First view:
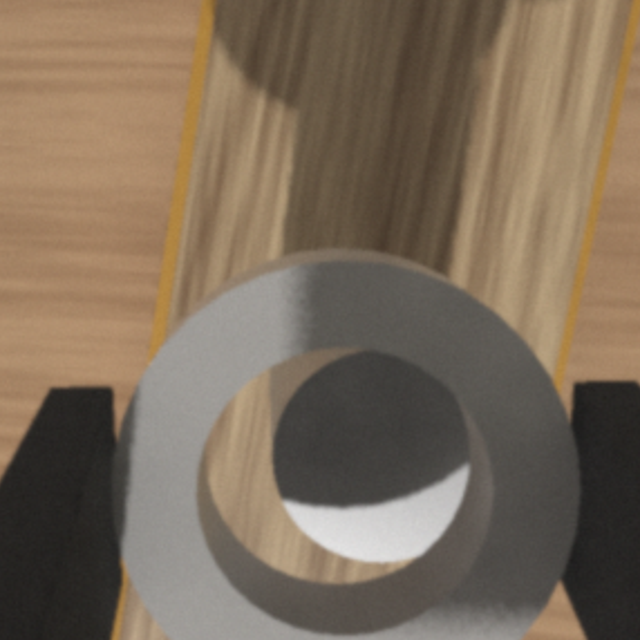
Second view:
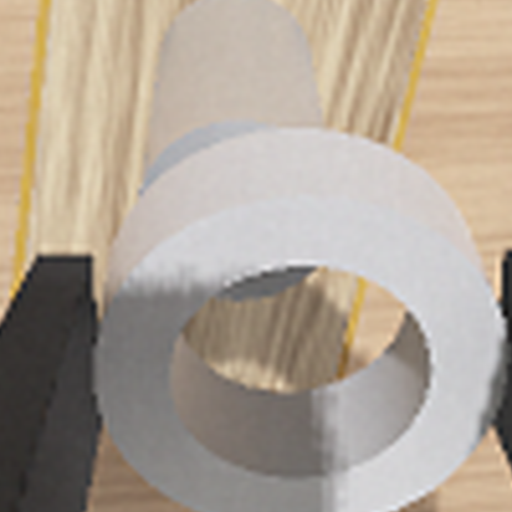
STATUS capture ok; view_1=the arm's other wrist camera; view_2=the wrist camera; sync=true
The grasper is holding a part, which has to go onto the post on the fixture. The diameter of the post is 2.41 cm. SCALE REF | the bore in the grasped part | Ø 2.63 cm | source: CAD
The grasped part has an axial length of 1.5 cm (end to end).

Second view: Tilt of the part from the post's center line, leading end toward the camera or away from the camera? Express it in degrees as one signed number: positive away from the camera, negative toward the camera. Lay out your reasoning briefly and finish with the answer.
If it were straight, the part would be seen about 31° from end-on
It's seen about 33° from end-on
Its rear end leans 33 - 31 = 2° away from the camera, so its leading end points toward the camera
Final answer: -2
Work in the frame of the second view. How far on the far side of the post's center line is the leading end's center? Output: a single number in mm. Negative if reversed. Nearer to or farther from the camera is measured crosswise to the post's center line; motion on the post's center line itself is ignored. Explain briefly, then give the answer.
The second view: leading end at (290, 296), post at (238, 214)
The first view: leading end at (337, 456), post at (382, 457)
Let g be the gap along the axis, d the offset away from the second view's camera, and s the offset to the right in the second view
s ≈ 5.4 mm
In the second view it looks 9.3 mm out along the axis: 0.45 g + 0.89 d - 0.04 s = 9.3
In the first view it looks -1.4 mm out along the axis: 0.27 g - 0.93 d - 0.24 s = -1.4
Solving: g = 13.3 mm, d = 4.0 mm
Final answer: 4.0
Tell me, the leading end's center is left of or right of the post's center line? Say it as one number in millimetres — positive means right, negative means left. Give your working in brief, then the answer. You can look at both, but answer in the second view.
Leading end at (290, 296), post at (238, 214)
Gap along the axis ≈ 13.2 mm
Pushed straight on, it lands at (285, 240)
Its miss has a component of 45.1 px right
Scale that way ≈ 8.35 px/mm
Offset = 45.1 / 8.35 = 5.4 mm
Final answer: 5.4
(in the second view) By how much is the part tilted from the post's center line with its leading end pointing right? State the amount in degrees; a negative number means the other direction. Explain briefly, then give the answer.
Leading end at (290, 296)
10 mm back along its center line: (296, 349)
If it were straight, that would be at (295, 345)
The difference has a component of 1.2 px right
At about 9.68 px/mm, that's 1.2 / 9.68 = 0.1 mm
Its rear end leans asin(0.1 / 10) = 1° that way, so its leading end points left
Final answer: -1
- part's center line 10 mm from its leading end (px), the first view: (341, 480)
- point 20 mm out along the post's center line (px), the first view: (400, 512)
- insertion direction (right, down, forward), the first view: [0.03, -0.19, 0.98]
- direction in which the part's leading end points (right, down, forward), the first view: [0.04, -0.15, 0.99]
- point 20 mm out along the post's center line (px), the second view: (240, 299)
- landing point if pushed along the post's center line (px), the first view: (330, 424)
